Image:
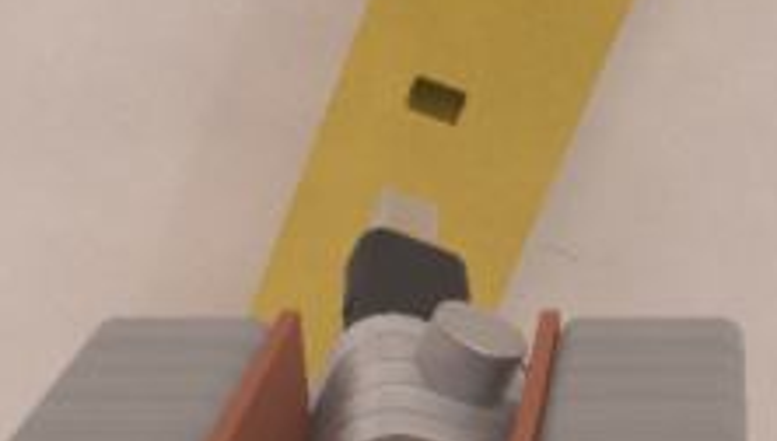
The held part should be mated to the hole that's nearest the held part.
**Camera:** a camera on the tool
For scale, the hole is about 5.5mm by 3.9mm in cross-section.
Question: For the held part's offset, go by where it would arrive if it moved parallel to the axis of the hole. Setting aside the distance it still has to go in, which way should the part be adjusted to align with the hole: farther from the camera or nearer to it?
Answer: Nearer
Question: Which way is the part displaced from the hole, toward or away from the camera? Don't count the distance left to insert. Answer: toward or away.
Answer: away
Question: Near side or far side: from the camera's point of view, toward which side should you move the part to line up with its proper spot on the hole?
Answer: Near side
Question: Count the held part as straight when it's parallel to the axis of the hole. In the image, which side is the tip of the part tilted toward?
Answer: Left
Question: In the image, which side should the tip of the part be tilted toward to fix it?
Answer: Right
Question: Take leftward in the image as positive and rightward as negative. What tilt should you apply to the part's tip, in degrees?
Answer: -5.9°
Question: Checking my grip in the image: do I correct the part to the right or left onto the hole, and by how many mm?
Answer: Right, 0.9 mm
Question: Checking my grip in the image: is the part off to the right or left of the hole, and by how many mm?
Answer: Left, 0.9 mm
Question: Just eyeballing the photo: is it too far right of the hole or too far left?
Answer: It's too far left.
